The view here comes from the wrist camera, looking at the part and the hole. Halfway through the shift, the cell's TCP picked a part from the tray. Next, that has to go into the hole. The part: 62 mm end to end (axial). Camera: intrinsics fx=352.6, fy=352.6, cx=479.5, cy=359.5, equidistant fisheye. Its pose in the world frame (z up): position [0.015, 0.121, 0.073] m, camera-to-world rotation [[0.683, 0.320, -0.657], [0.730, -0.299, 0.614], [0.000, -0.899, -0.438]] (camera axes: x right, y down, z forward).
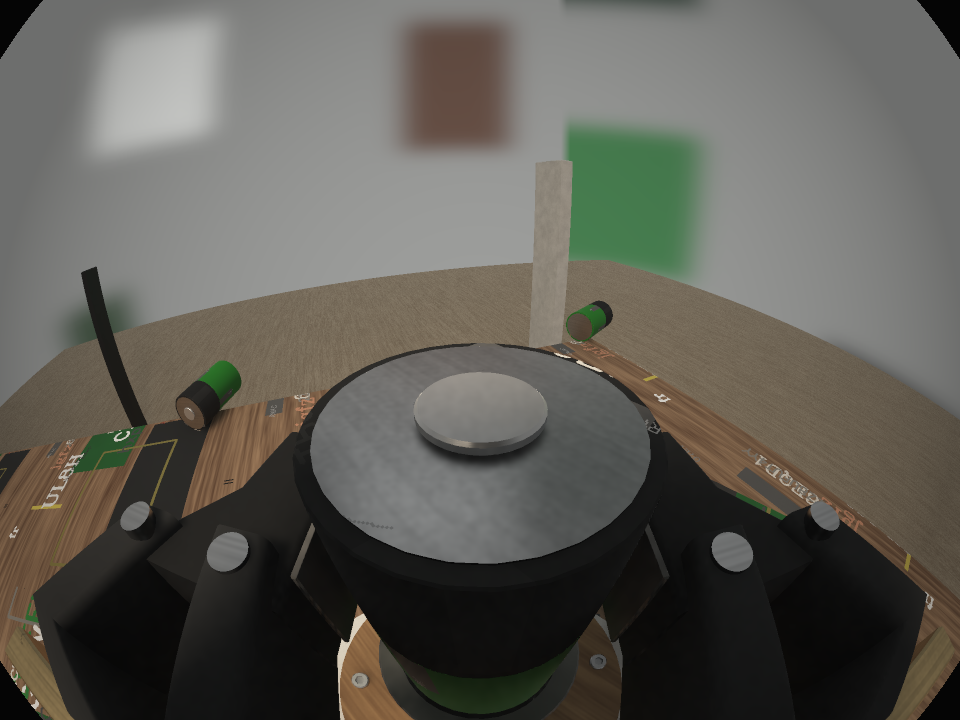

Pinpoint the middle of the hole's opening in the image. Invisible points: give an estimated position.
[478, 648]
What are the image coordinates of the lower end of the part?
[479, 643]
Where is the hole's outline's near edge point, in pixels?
[479, 718]
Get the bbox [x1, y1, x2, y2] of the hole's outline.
[400, 585, 557, 718]
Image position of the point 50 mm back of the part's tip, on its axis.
[480, 498]
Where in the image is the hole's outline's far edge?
[478, 585]
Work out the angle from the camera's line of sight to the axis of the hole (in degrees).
17°
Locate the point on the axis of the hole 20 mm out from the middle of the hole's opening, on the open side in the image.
[478, 616]
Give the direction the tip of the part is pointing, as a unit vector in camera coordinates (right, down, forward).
[0.00, 0.90, 0.44]
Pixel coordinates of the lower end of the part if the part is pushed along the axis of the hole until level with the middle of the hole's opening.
[479, 647]
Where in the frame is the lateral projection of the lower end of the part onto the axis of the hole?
[478, 644]
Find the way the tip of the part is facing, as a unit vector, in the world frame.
[0.00, 0.00, -1.00]
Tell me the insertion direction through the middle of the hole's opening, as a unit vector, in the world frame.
[0.00, 0.00, -1.00]
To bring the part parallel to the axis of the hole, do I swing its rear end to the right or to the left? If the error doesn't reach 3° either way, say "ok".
ok
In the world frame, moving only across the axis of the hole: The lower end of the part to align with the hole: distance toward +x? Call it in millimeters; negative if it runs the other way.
0.1
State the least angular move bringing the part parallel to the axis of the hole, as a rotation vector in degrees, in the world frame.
[0, 0, 0]
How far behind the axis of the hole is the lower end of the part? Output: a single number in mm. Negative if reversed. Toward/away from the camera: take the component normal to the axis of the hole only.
0.2
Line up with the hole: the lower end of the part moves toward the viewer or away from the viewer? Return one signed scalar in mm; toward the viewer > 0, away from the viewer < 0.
0.2
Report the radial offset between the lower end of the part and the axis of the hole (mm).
0.2 mm
